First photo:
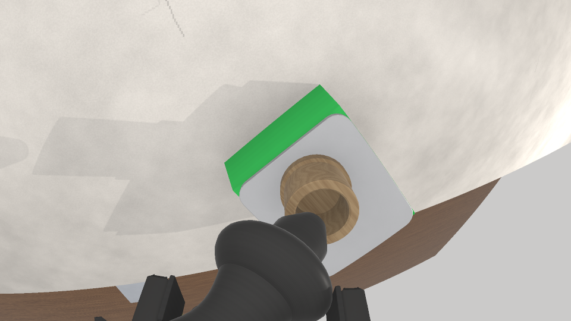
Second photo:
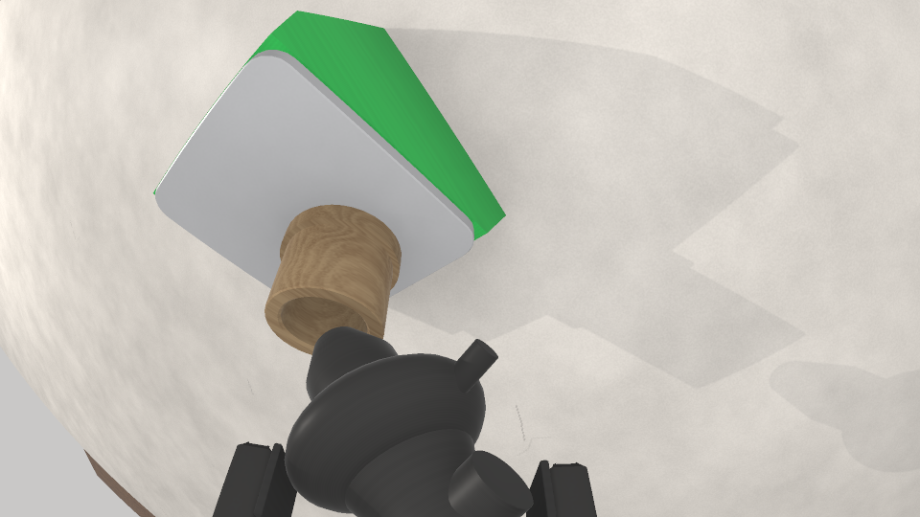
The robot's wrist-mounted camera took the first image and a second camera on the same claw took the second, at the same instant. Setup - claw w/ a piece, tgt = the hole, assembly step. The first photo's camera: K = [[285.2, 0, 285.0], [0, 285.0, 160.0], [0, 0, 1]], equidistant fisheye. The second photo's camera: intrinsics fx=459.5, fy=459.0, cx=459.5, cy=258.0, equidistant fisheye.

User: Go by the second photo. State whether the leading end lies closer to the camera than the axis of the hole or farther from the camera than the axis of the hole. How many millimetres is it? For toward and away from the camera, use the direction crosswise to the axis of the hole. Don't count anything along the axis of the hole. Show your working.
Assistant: The second photo: leading end at (337, 346), hole at (323, 327)
The first photo: leading end at (311, 225), hole at (322, 215)
Let g be the gap along the axis, d the offset away from the second photo's camera, and s the offset to the right in the second photo
s ≈ 5.2 mm
In the second photo it looks 4.2 mm out along the axis: 0.83 g + 0.55 d - 0.01 s = 4.2
In the first photo it looks 3.0 mm out along the axis: 0.52 g - 0.69 d - 0.5 s = 3.0
Solving: g = 7.0 mm, d = -2.8 mm
Final answer: Closer, 2.8 mm
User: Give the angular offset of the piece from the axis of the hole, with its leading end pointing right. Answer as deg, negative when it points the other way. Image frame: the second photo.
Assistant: -27
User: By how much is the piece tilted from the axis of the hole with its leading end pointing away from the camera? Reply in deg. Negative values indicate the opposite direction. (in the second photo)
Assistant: 20
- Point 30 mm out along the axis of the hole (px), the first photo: (333, 254)
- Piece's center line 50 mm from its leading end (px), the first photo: (243, 308)
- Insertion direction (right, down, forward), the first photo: [-0.02, -0.33, 0.95]
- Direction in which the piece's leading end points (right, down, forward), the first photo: [0.51, -0.41, 0.75]
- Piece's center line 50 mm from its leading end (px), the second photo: (425, 497)
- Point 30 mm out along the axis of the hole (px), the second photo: (302, 423)
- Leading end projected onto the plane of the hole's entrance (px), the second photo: (342, 326)
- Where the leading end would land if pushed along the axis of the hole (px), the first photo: (310, 217)
